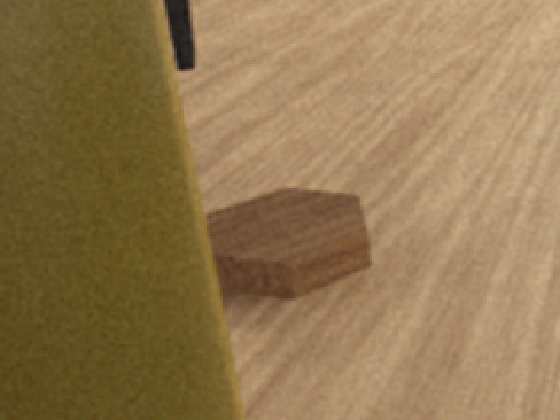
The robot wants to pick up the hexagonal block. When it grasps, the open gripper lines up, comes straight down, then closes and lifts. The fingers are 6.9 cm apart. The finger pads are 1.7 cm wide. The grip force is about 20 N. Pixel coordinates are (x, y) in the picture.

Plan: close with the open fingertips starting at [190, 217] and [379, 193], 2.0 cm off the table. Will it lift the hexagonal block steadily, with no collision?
No.
